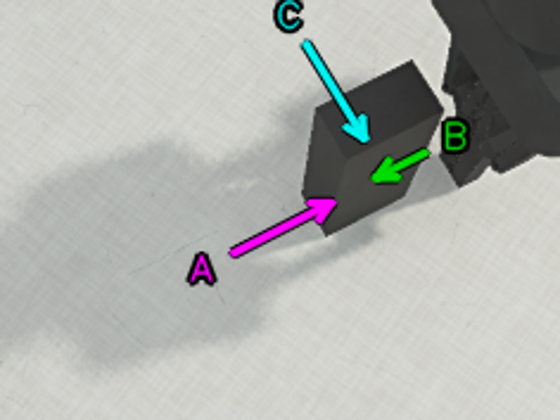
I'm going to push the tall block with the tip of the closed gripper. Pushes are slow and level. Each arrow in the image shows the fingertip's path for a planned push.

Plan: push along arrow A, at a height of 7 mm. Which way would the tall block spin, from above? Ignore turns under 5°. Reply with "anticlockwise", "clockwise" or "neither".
neither
